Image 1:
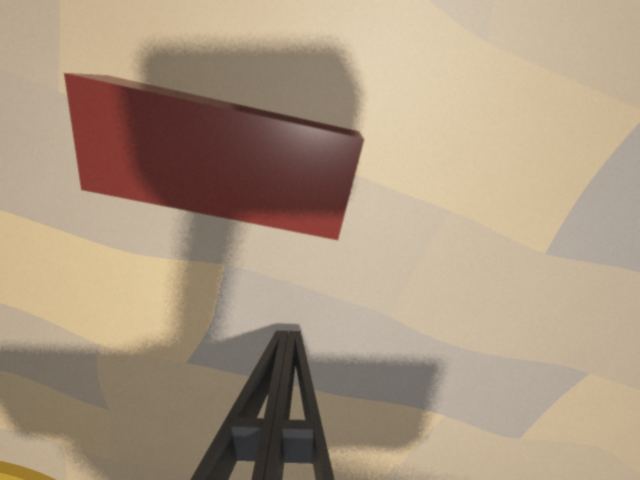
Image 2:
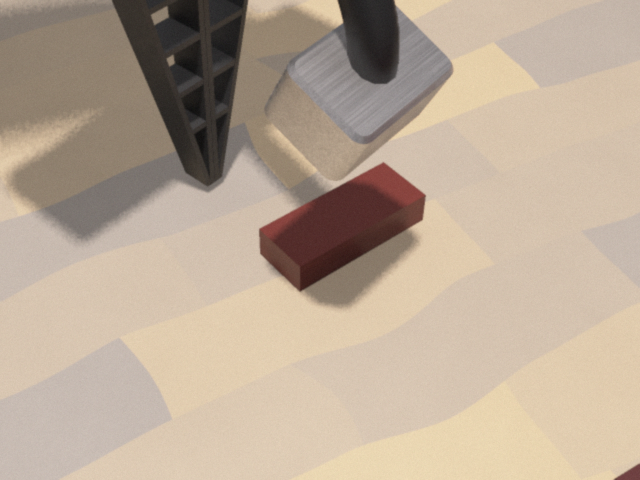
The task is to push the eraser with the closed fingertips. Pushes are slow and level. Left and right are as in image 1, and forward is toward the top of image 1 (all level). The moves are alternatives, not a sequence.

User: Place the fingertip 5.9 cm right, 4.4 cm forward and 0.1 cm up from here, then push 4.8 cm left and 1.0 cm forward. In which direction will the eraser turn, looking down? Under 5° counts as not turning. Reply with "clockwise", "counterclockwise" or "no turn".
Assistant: no turn

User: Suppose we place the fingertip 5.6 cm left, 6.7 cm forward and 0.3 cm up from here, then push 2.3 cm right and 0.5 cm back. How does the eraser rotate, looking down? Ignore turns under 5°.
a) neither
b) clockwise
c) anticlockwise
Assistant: a

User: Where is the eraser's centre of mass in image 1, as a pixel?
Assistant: (225, 159)

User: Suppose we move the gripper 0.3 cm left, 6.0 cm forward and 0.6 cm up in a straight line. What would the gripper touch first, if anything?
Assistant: The eraser

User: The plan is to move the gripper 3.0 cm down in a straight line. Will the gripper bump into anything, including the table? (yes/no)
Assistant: yes

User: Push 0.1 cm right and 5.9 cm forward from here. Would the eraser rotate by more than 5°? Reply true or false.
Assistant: true

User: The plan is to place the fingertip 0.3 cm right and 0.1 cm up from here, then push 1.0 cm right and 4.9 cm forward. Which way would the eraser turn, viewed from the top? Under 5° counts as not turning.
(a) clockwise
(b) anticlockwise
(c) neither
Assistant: b

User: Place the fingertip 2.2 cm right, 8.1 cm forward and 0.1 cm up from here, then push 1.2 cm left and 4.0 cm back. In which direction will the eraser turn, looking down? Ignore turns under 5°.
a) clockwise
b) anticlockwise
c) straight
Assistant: a

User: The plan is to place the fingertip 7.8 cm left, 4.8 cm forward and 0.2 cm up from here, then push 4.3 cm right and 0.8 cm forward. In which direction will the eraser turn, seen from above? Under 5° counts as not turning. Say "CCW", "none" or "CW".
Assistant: none

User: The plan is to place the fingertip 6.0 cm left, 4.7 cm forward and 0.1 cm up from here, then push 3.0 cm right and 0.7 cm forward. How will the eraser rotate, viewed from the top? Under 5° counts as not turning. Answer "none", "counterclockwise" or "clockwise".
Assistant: none

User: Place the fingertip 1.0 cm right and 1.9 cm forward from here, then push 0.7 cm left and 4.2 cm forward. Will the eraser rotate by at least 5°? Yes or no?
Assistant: Yes
